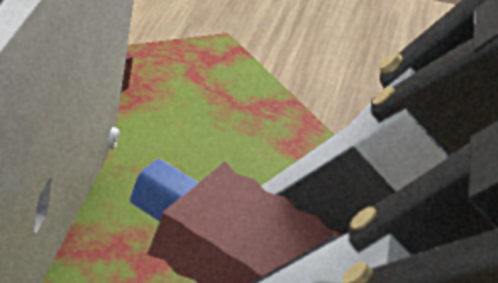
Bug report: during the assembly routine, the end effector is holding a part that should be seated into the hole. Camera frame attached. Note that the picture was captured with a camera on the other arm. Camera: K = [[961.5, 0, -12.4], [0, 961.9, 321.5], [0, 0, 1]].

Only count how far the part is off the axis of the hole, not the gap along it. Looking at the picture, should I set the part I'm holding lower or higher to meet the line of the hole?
lower

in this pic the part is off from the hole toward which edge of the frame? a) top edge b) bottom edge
a

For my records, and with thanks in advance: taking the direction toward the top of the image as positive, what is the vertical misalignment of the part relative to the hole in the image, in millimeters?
+10.5 mm

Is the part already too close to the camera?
No

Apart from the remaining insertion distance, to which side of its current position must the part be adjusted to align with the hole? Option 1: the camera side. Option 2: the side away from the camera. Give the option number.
1

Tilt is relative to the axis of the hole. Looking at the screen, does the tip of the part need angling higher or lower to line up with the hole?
Lower

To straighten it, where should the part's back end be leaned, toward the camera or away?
It should be leaned away from the camera.
